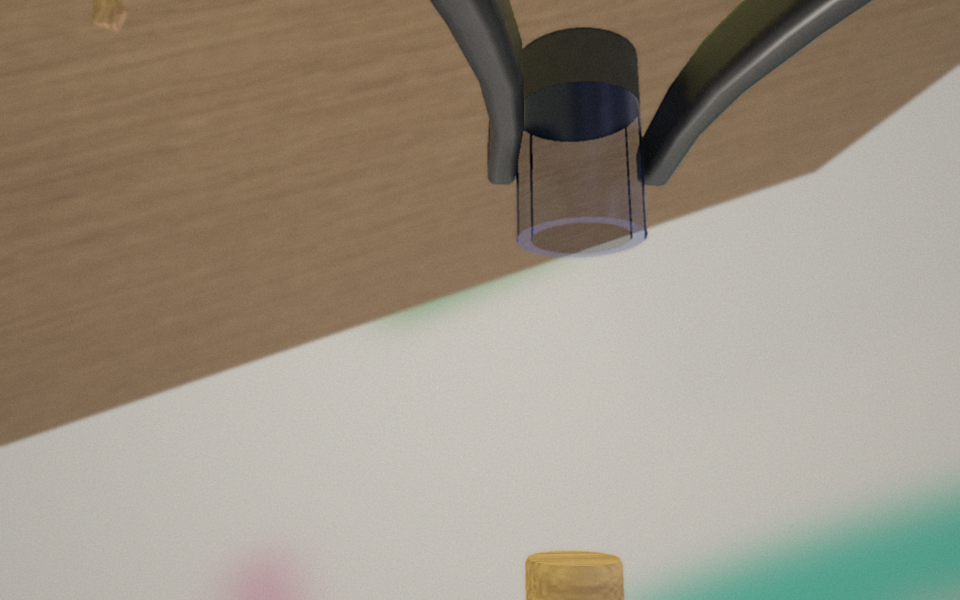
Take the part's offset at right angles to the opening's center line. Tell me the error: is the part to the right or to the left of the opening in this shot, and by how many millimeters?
To the left, 2.6 millimeters
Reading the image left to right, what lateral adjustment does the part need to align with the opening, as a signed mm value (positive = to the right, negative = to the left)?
+2.6 mm
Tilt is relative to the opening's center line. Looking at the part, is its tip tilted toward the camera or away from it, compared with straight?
toward
